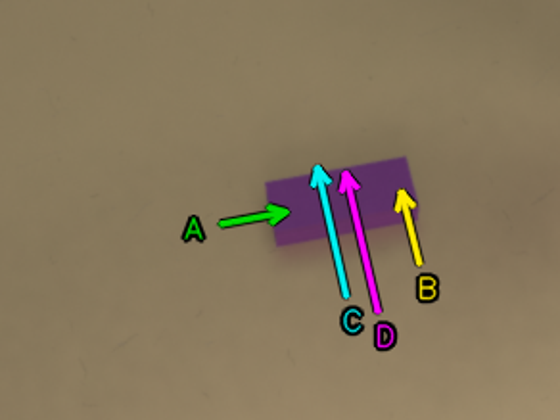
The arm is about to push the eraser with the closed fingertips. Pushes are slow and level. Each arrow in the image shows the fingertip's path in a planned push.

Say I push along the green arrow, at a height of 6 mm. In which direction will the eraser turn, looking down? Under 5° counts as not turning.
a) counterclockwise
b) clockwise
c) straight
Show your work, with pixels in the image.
The push goes from (221, 224) to (285, 212).
In the image, it goes mostly right.
The center of mass is at (341, 201).
The push's line passes through the center of mass.
Pushing right, through the center of mass, slides it with almost no turn.
Answer: c
